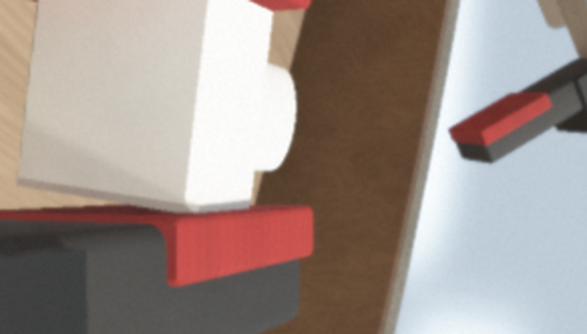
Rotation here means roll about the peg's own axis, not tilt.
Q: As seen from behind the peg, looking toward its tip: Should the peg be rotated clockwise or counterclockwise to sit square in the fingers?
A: counterclockwise

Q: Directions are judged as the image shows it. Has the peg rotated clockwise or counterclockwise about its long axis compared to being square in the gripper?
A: clockwise

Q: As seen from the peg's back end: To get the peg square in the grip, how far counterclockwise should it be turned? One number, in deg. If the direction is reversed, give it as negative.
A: 7.7

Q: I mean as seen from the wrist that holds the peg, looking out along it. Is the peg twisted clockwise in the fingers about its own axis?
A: yes
